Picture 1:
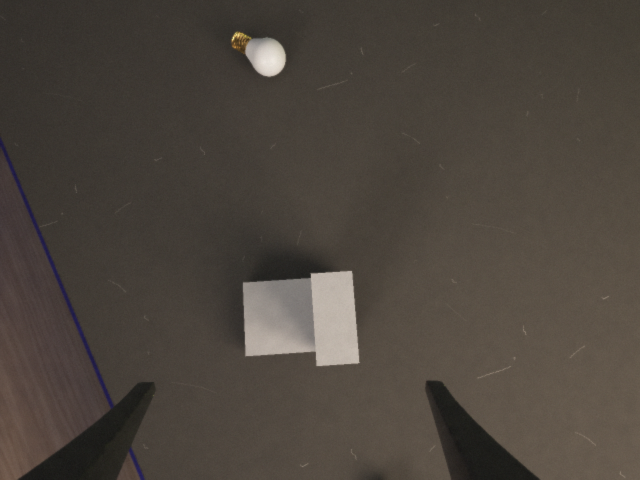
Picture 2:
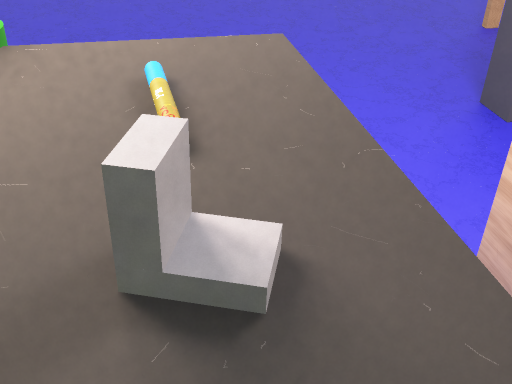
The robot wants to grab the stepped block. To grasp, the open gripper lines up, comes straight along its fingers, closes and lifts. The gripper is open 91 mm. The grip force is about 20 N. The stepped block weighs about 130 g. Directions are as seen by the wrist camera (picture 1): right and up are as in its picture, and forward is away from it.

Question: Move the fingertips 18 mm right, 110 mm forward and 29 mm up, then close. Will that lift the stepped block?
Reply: Yes.

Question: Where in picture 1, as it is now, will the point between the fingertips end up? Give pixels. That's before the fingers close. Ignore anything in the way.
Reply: [332, 271]

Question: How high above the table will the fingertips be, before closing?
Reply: 60 mm

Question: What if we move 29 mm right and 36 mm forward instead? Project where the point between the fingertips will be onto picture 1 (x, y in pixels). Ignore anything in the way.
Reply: [363, 354]

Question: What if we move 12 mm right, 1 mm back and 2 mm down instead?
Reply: [327, 391]

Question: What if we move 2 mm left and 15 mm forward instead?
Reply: [288, 369]

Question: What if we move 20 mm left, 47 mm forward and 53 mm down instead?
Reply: [254, 462]
